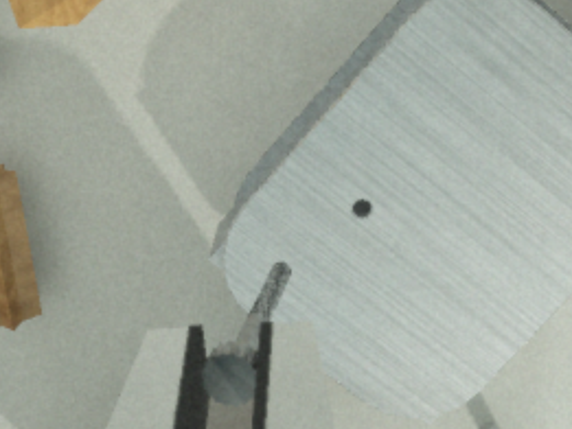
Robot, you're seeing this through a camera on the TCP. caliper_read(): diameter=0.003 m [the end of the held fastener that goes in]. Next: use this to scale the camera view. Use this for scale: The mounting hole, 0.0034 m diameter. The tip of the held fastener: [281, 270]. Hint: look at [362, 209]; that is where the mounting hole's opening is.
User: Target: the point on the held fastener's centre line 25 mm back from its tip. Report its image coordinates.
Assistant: [234, 369]

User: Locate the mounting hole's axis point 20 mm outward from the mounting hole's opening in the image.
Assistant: [364, 260]

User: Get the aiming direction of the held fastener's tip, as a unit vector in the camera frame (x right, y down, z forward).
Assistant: [0.12, -0.23, 0.97]

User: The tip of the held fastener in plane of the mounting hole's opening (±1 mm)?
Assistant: no

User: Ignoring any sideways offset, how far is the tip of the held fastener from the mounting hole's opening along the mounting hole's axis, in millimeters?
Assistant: 36.6 mm

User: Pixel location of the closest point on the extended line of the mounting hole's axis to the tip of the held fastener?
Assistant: [366, 312]

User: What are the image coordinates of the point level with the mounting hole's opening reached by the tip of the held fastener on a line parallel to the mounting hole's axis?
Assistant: [293, 173]

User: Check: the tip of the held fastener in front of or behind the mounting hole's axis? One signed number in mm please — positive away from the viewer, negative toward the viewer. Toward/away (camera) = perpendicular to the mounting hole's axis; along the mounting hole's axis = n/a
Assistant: -6.4

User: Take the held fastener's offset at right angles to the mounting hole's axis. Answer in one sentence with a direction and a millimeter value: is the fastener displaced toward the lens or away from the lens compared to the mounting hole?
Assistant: It is displaced 6.4 mm toward the lens.

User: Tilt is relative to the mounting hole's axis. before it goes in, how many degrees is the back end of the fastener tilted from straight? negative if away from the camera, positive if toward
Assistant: -2°

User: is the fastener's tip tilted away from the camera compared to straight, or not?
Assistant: no

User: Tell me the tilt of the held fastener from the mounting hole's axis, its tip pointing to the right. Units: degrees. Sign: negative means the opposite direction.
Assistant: +10

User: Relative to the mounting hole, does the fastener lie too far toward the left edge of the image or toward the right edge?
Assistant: It lies too far toward the left edge.
